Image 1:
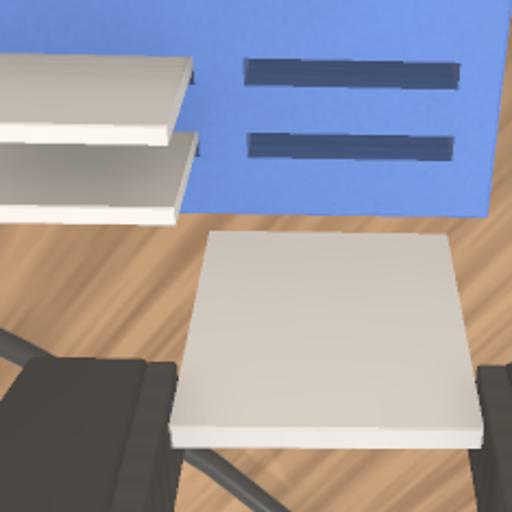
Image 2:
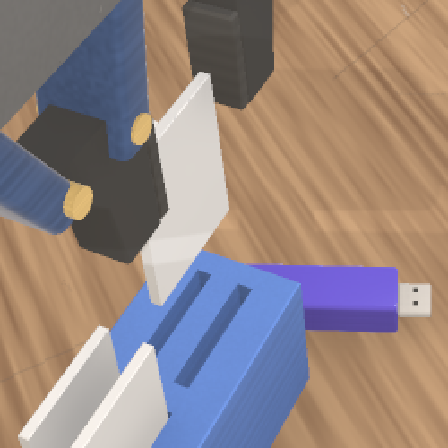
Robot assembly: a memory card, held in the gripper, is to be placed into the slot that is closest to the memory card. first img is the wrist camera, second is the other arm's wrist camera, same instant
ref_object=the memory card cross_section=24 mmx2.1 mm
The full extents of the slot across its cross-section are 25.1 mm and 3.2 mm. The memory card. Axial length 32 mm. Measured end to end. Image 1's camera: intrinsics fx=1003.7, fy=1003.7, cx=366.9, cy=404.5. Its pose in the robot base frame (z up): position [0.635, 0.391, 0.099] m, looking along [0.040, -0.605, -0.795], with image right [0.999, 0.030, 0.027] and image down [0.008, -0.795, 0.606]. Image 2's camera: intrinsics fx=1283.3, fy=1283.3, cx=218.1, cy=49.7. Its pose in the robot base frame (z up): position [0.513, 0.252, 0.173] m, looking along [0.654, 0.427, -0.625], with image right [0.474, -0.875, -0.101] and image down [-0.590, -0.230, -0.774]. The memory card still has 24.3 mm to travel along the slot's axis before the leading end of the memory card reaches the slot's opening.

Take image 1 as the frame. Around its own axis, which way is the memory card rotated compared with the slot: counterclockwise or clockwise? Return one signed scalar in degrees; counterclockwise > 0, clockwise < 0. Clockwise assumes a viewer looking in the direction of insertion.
0.0
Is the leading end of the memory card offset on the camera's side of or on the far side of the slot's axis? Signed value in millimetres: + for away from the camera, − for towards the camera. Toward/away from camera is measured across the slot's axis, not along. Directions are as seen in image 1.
-0.2
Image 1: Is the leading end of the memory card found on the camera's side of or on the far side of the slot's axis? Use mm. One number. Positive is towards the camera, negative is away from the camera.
0.2
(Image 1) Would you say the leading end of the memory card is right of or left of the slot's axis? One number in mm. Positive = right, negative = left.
-2.5
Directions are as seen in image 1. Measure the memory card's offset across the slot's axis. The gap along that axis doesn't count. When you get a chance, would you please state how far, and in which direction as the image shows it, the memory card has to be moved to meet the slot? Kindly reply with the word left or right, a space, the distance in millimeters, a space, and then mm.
right 2.5 mm
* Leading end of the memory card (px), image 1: (328, 240)
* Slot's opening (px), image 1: (350, 147)
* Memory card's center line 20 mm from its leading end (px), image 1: (327, 351)
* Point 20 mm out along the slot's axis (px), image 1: (352, 223)
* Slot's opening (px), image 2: (213, 334)
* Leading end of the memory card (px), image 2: (191, 255)
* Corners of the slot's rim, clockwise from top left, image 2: (237, 283), (252, 288), (188, 388), (172, 382)
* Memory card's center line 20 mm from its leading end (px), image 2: (177, 172)
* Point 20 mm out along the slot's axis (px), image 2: (202, 261)
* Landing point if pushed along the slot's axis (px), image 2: (206, 343)
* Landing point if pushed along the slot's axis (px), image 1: (329, 145)
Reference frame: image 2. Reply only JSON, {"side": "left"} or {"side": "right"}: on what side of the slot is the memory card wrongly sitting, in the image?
{"side": "left"}
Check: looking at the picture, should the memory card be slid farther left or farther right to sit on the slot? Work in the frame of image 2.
Farther right
